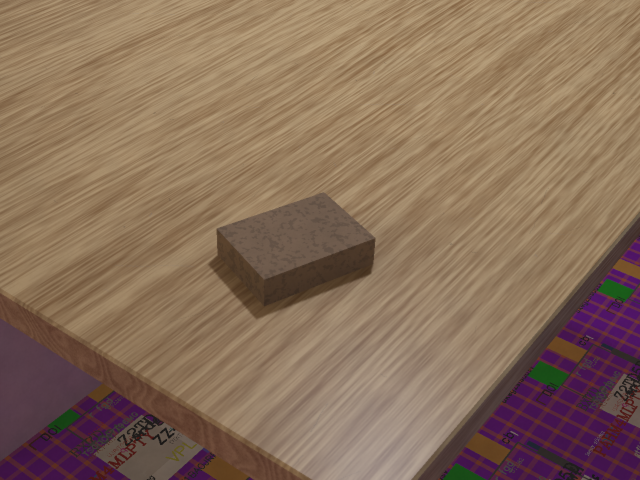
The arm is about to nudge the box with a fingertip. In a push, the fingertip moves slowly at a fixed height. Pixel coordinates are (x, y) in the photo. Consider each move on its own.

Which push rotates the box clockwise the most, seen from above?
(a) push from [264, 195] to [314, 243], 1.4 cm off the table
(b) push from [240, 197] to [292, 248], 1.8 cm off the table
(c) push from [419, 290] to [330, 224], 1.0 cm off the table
(a)

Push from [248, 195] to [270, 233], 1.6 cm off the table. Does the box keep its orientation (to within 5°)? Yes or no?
No

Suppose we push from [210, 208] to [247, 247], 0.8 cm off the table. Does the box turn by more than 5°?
Yes
